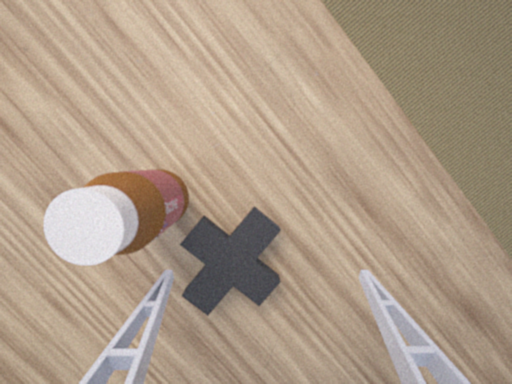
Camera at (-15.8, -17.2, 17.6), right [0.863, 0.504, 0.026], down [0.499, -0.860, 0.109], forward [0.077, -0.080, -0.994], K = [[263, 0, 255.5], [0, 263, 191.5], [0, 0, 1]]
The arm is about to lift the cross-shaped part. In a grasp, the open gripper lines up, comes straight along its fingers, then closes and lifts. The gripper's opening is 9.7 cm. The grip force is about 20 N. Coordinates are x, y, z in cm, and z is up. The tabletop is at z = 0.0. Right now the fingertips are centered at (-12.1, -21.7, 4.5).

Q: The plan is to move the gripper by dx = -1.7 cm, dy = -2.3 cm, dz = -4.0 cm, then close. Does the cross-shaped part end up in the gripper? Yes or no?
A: Yes
